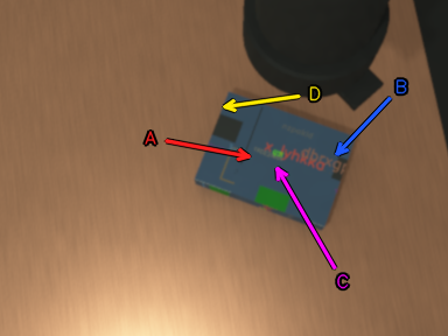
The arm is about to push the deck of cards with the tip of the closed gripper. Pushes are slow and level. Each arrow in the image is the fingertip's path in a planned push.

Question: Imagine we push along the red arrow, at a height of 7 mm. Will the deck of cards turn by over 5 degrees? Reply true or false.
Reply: false
